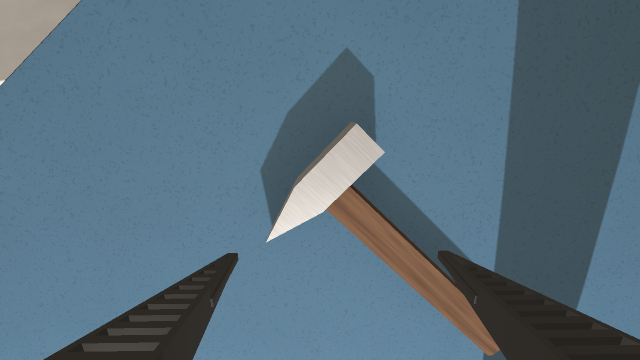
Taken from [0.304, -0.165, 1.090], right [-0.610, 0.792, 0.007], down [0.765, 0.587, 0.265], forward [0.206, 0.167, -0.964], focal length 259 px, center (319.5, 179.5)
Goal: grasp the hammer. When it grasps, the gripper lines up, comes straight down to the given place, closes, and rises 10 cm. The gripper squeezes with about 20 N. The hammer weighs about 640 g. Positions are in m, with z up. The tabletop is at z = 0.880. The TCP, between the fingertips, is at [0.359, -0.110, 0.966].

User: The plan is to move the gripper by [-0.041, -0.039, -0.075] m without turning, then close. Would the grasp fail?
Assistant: Yes.

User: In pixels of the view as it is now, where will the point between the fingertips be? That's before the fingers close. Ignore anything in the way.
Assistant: [325, 136]

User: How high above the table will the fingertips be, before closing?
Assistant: 0.012 m
